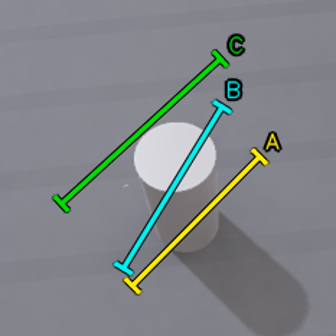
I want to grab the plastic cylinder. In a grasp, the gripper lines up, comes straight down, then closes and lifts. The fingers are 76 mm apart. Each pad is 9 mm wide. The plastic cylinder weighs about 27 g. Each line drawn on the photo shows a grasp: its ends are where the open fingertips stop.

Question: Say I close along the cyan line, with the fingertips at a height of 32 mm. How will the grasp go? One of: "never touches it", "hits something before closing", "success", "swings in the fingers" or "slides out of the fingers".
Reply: success
